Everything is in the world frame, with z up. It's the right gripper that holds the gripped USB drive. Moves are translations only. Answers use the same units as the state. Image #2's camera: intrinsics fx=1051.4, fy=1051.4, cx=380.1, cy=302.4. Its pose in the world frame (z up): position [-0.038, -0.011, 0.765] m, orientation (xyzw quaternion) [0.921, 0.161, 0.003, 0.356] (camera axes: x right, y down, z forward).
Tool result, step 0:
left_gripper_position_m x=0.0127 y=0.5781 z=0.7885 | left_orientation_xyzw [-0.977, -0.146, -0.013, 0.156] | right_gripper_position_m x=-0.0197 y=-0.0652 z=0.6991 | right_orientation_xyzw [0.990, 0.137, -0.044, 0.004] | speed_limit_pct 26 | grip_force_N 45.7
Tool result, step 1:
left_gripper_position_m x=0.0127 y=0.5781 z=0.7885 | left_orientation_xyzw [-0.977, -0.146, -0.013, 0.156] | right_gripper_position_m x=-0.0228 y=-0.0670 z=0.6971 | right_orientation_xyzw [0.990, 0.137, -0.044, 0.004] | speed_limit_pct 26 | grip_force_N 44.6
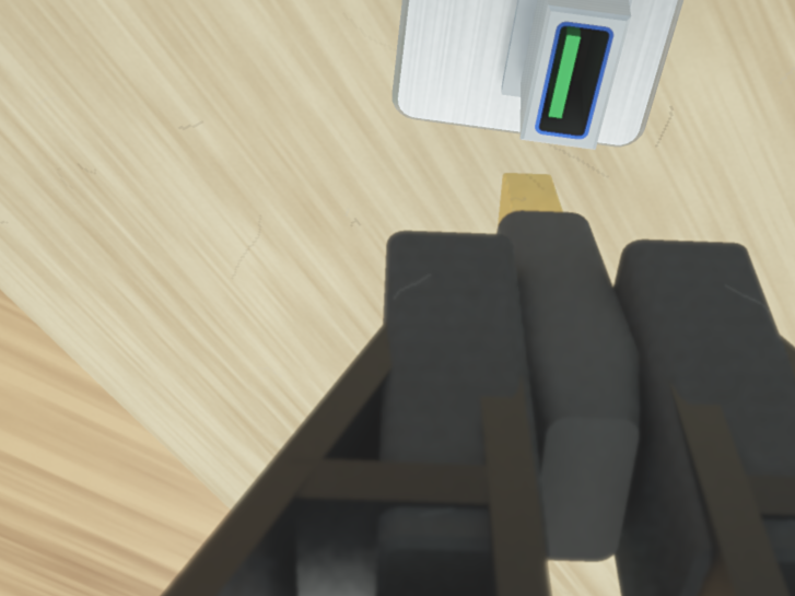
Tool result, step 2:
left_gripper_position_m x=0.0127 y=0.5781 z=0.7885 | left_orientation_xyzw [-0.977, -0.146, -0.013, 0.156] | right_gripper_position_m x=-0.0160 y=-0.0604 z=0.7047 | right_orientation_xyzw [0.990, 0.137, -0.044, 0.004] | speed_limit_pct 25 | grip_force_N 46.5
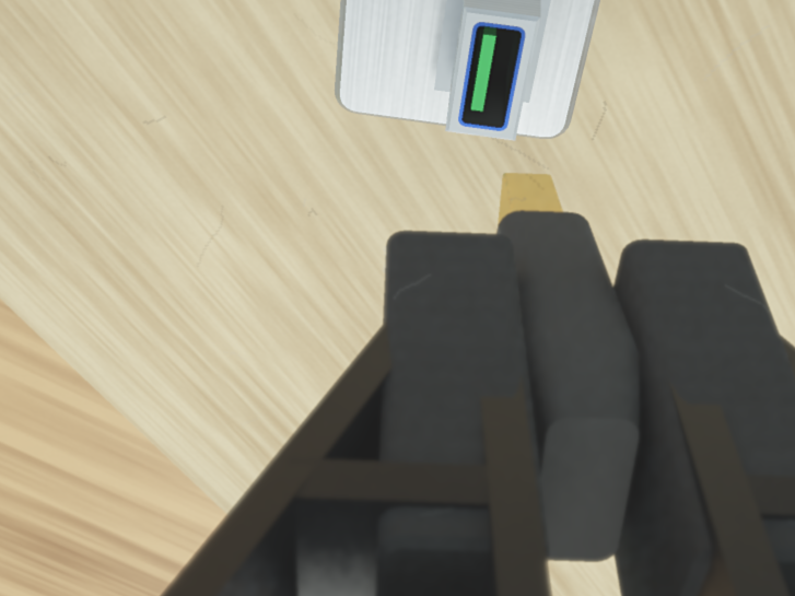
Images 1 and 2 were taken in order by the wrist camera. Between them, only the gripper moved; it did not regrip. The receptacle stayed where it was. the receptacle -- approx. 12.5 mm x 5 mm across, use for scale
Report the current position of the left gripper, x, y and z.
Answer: x=0.0127 y=0.5781 z=0.7885

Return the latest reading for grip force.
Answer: 46.5 N

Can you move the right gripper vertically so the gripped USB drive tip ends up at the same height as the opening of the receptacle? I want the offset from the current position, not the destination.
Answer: x=0.0000 y=0.0000 z=-0.0271

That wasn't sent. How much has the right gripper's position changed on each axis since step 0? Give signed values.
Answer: x=0.0037 y=0.0048 z=0.0056
